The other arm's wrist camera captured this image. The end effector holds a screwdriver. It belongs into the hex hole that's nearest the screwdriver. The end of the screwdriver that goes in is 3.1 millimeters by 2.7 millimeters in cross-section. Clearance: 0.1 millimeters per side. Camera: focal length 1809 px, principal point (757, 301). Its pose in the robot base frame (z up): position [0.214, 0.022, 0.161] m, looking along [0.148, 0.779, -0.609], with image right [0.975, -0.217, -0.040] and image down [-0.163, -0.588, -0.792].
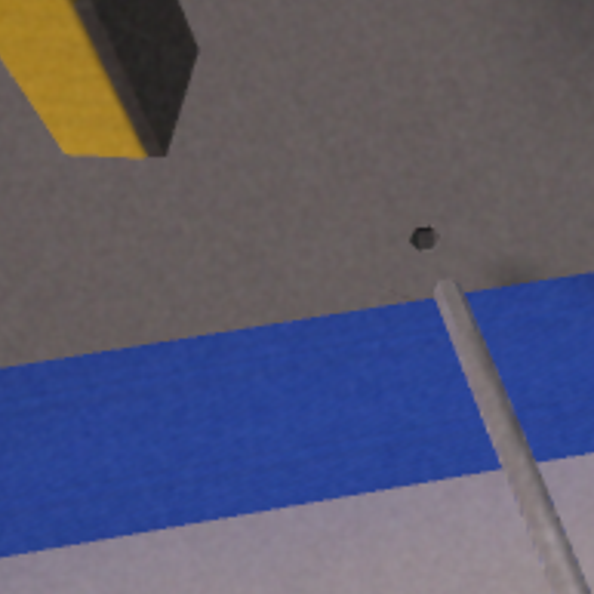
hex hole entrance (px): (425, 239)
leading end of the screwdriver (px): (446, 288)
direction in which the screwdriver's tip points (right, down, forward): [-0.35, -0.55, 0.75]
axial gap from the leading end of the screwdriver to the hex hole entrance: 8.6 mm
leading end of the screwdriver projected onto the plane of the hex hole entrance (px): (440, 243)
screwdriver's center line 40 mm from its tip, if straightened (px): (484, 550)
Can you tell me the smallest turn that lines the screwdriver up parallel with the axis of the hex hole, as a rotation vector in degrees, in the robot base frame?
[0, 0, -8]
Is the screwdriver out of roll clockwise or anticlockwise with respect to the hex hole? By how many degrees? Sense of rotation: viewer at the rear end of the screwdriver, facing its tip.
Can't tell exactly from this view: probably between 22 deg clockwise and 9 deg anticlockwise. I'd look again from closer, or from another side.
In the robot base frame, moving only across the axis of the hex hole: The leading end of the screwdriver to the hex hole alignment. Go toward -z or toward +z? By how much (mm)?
+z, 0.9 mm
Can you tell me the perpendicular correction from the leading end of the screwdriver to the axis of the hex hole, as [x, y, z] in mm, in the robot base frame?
[-1.5, 0.0, 0.9]
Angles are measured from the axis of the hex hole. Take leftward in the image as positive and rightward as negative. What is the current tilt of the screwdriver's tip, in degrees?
8°
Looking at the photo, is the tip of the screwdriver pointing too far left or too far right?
It's pointing too far left.
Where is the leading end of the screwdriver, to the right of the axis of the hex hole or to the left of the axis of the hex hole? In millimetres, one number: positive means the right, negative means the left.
1.6
